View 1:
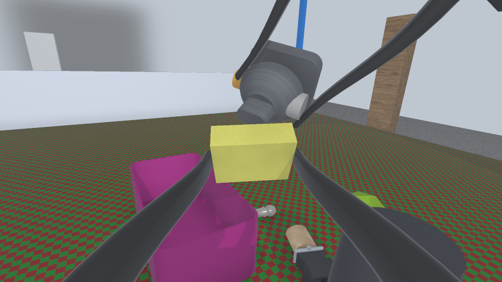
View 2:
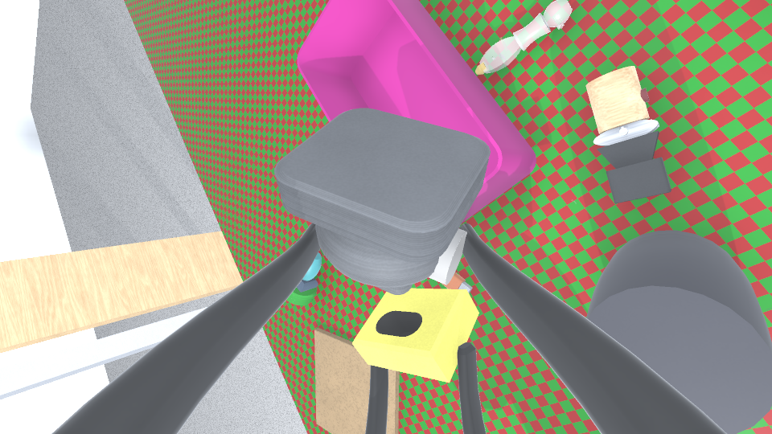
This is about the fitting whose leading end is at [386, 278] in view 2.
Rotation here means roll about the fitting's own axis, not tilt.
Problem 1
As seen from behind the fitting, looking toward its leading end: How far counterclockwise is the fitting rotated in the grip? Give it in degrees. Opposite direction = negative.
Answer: -28.2

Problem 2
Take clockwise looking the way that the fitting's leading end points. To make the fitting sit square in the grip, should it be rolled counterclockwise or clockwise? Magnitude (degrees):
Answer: counterclockwise, 28.2°
